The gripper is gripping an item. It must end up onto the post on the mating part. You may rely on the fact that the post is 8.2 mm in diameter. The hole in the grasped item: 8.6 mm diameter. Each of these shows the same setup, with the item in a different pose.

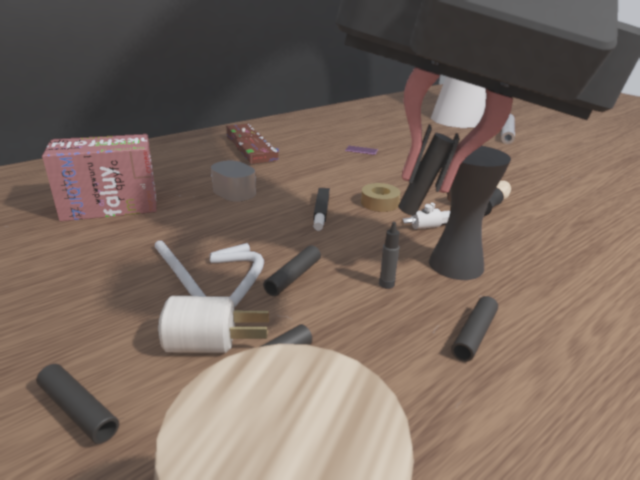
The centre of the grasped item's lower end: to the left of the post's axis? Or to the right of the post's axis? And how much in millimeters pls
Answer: Right, 6 mm
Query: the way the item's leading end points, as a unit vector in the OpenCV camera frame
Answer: [-0.35, 0.79, 0.50]

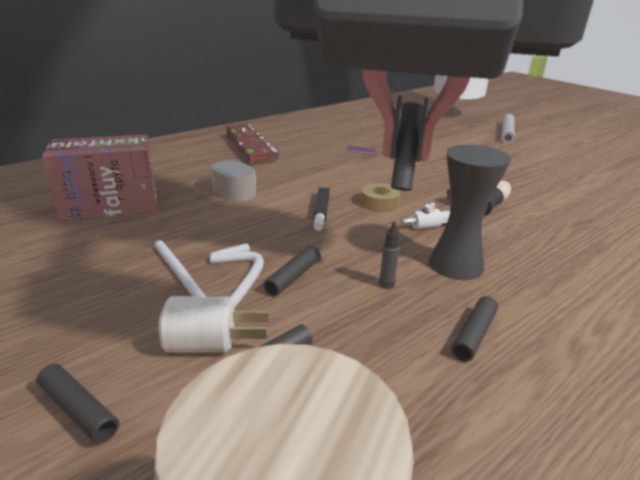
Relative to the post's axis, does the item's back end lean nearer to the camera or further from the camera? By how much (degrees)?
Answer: Further, 31.8 deg
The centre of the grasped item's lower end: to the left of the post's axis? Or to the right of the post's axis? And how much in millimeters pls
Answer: Right, 2 mm
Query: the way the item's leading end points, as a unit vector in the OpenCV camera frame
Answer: [-0.14, 0.99, -0.02]

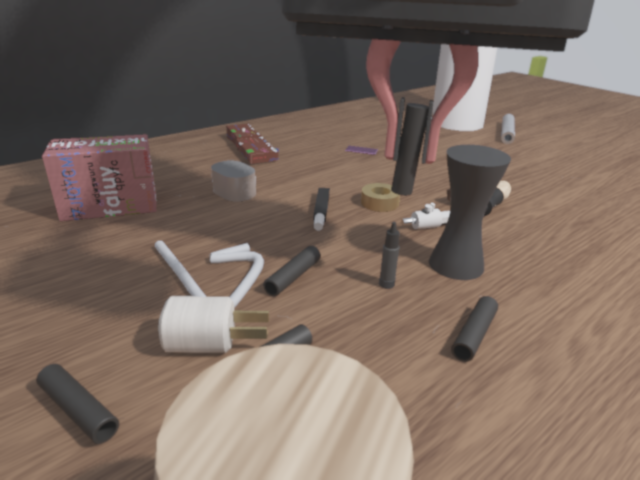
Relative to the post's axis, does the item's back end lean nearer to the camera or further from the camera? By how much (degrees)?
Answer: Further, 3.8 deg
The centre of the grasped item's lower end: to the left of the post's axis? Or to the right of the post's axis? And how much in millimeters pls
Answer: Right, 2 mm
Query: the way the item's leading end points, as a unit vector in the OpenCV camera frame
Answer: [-0.11, 0.88, 0.46]

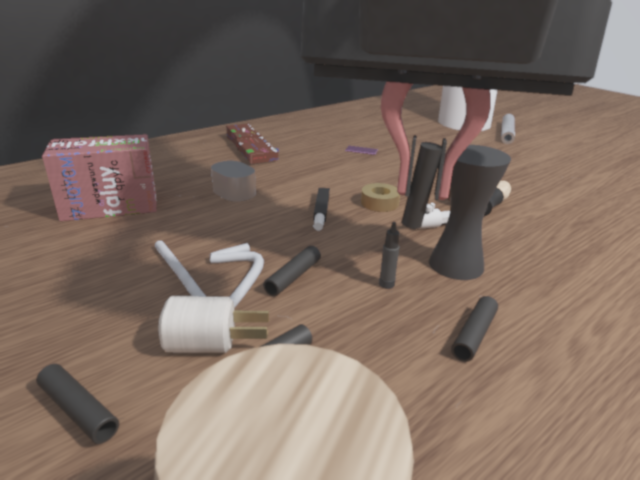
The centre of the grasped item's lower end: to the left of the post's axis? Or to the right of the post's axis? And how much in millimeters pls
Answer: Right, 10 mm
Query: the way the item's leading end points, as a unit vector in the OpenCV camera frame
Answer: [-0.14, 0.85, 0.52]
